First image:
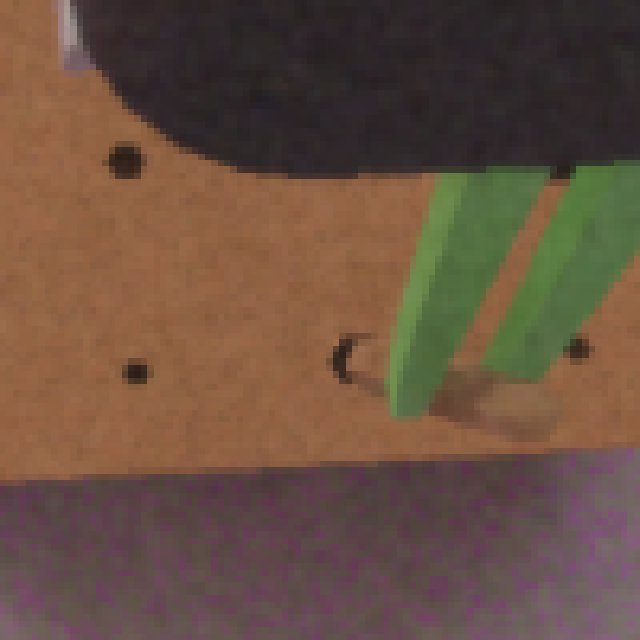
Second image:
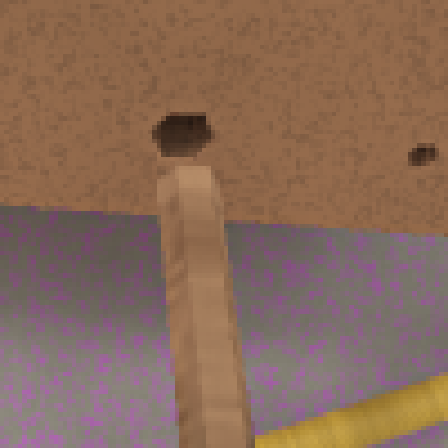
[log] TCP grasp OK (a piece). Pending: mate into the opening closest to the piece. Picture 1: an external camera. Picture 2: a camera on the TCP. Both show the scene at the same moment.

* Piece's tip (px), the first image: [372, 366]
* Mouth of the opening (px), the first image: [358, 361]
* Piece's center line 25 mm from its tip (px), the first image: [416, 379]
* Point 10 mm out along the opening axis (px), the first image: [374, 365]
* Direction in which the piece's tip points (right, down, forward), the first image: [-0.06, 0.01, 1.00]
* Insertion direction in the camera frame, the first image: [-0.06, 0.02, 1.00]
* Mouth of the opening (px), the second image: [182, 138]
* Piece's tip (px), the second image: [187, 186]
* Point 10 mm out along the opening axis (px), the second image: [188, 192]
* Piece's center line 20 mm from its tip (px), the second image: [202, 310]
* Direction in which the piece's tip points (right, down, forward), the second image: [0.03, -0.69, 0.72]
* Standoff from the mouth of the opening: 0.0087 m
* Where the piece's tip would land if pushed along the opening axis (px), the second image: [182, 138]
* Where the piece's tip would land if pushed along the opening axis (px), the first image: [358, 362]
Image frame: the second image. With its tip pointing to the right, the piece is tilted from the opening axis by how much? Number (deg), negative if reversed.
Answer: 0
